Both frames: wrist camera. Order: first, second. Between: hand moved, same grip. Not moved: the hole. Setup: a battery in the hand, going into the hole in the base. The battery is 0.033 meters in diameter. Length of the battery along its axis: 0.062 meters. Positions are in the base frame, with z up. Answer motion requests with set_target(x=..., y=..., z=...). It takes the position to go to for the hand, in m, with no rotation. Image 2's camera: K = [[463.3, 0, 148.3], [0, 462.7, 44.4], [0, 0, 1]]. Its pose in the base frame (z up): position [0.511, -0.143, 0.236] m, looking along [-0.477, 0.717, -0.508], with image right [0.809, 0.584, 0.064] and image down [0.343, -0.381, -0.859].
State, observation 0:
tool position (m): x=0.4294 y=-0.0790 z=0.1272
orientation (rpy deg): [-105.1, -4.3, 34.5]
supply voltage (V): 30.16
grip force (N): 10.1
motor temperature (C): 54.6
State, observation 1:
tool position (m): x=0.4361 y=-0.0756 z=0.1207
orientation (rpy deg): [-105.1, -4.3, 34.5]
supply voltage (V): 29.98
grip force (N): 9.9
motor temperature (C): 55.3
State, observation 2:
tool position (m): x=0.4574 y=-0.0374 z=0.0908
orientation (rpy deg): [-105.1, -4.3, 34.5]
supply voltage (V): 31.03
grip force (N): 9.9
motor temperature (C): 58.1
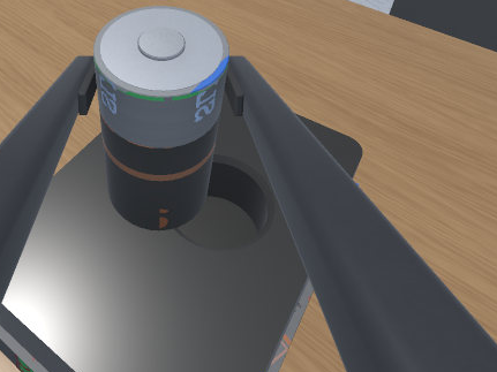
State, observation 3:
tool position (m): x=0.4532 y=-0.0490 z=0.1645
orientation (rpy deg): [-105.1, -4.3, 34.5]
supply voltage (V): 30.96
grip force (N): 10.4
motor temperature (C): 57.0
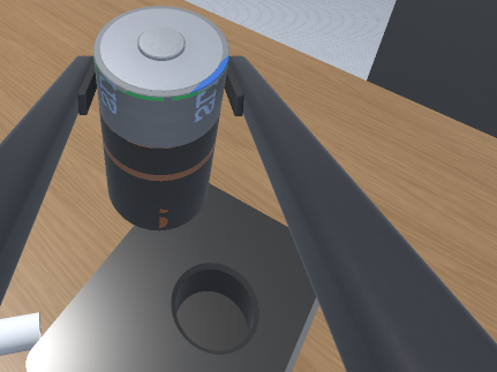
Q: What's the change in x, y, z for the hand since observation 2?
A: x=-0.0042 y=-0.0116 z=0.0737
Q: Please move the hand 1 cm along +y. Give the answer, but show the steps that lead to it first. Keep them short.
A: Now at x=0.4532 y=-0.0490 z=0.1645
Move by x=0.0000 y=0.0100 z=0.0000
x: 0.4532 + 0.0000 = 0.4532
y: -0.0490 + 0.0100 = -0.0390
z: 0.1645 + 0.0000 = 0.1645
Answer: set_target(x=0.4532, y=-0.0390, z=0.1645)
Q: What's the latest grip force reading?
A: 10.4 N
